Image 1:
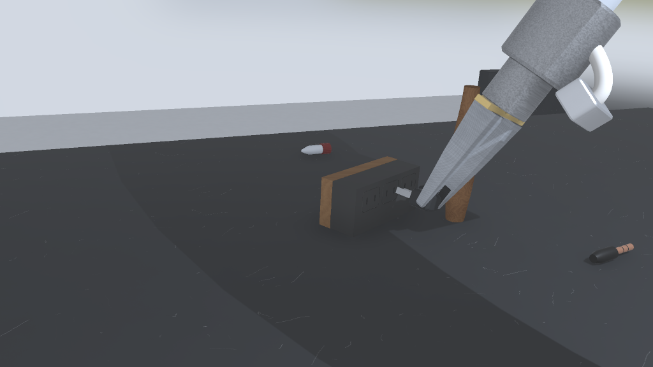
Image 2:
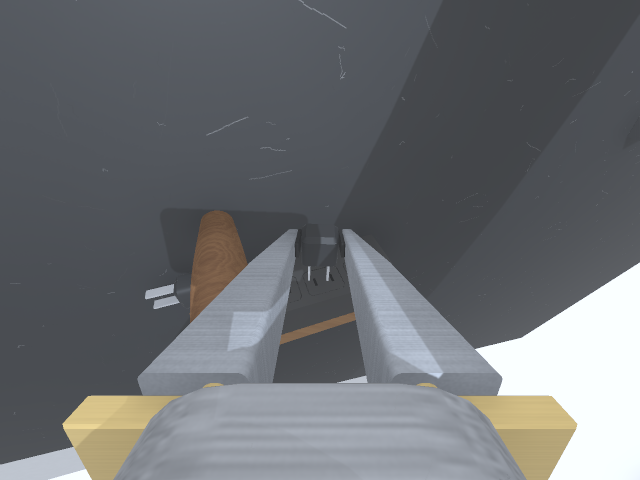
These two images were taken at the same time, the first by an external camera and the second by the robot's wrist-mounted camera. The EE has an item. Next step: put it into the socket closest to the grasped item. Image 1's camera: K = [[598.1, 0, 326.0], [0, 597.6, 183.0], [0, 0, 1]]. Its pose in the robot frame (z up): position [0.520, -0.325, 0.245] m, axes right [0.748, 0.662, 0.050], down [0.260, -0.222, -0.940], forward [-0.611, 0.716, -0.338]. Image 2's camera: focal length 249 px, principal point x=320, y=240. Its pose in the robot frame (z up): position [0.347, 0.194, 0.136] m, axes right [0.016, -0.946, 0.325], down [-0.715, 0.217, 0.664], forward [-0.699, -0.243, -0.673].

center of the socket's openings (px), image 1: x=390, y=191
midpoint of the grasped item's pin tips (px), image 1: x=399, y=190
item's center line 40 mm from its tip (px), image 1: x=432, y=203
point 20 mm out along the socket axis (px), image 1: x=406, y=197
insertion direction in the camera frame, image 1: [-0.75, -0.26, 0.61]
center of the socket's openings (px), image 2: x=323, y=279
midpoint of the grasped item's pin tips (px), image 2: x=318, y=277
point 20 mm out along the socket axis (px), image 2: x=324, y=262
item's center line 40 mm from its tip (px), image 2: x=320, y=233
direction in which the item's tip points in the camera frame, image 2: [-0.04, 0.75, 0.66]
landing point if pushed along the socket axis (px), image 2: x=318, y=284
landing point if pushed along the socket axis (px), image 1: x=393, y=188
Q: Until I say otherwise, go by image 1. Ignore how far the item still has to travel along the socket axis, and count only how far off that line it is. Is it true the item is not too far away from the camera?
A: No
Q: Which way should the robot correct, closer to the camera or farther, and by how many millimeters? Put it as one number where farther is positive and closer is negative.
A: -3.6 mm
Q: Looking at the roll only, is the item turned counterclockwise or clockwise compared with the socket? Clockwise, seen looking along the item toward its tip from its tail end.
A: clockwise
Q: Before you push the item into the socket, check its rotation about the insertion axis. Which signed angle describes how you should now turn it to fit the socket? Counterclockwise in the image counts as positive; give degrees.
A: +19°
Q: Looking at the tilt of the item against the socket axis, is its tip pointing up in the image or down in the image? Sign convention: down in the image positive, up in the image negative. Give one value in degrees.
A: -3
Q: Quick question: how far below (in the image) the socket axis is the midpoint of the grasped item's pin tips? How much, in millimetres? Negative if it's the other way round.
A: -4.6
